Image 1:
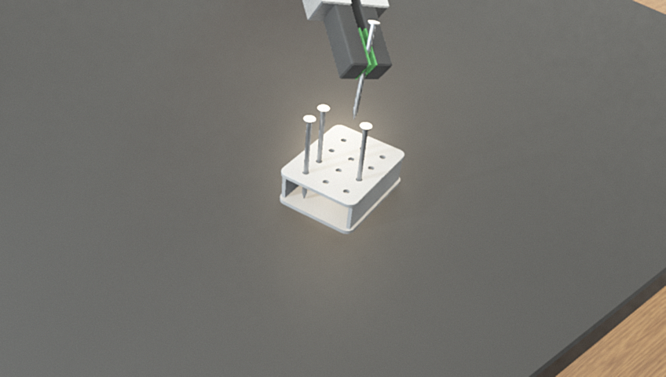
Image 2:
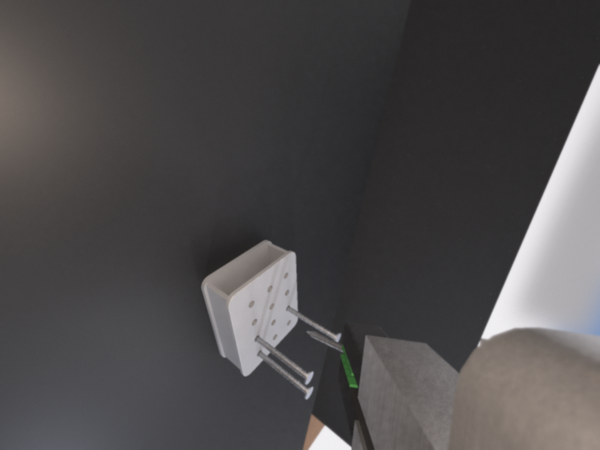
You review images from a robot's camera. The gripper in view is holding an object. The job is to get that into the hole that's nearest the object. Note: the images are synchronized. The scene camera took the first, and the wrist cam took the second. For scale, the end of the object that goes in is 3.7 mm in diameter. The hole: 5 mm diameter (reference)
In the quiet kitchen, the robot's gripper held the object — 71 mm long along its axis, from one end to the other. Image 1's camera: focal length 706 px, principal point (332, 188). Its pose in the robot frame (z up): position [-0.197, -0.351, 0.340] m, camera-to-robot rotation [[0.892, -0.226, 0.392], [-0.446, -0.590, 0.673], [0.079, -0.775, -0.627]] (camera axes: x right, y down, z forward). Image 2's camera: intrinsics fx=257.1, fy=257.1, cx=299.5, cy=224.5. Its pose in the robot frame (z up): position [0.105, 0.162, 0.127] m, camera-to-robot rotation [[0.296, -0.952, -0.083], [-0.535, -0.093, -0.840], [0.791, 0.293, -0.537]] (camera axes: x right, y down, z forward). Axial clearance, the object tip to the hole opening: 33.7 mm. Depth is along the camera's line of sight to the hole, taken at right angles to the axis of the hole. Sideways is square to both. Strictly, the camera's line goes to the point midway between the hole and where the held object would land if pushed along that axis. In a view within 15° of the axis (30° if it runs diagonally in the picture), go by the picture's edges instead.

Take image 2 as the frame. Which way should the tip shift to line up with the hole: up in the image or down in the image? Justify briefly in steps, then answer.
Tip at (306, 331), hole at (271, 306)
Gap along the axis ≈ 33.7 mm
Pushed straight in, it lands at (269, 307)
Its miss has a component of 2.0 px down in the image
Scale that way ≈ 1.45 px/mm
Offset = 2.0 / 1.45 = 1.4 mm
So: Up
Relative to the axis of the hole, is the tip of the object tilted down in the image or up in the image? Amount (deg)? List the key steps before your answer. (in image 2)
Tip at (306, 331)
20 mm back along its center line: (332, 343)
If it were straight, that would be at (333, 348)
The difference has a component of 3.5 px up in the image
At about 1.75 px/mm, that's 3.5 / 1.75 = 2.0 mm
Its back end leans asin(2.0 / 20) = 6° that way, so its tip points down in the image
So: Down, 6°
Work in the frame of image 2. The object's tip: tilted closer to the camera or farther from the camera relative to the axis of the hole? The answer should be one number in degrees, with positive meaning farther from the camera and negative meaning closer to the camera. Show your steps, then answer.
Tip at (306, 331)
20 mm back along its center line: (332, 343)
If it were straight, that would be at (333, 348)
The difference has a component of 2.2 px closer to the camera
At about 0.47 px/mm, that's 2.2 / 0.47 = 4.7 mm
Its back end leans asin(4.7 / 20) = 14° that way, so its tip points farther from the camera
So: 14
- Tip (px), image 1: (353, 119)
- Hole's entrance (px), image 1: (351, 159)
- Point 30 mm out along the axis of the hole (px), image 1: (355, 125)
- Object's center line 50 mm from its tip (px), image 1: (367, 51)
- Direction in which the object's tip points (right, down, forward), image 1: [-0.18, 0.89, 0.42]
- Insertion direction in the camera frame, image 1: [-0.08, 0.77, 0.63]
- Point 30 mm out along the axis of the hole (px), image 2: (304, 327)
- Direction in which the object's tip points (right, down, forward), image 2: [-0.74, -0.08, 0.67]
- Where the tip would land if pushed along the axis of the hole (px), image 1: (349, 157)
